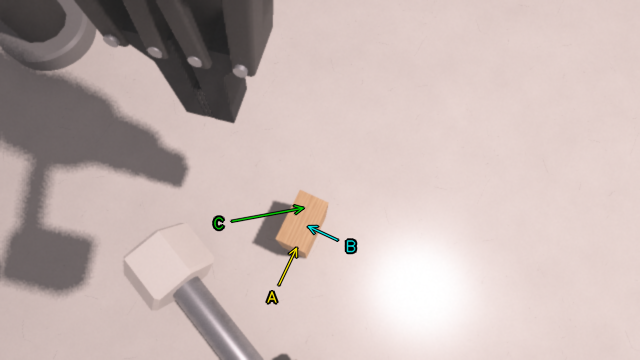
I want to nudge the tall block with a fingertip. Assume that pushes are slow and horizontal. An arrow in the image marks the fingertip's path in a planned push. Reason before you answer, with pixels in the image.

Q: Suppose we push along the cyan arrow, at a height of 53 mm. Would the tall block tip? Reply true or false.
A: Center of mass: (303, 227)
Path: (337, 240) to (308, 226)
The push is 53 mm up, and the edge of the base is 12 mm past the center of mass.
Tipping takes table friction over about 0.2, and most tables have more.
Answer: true
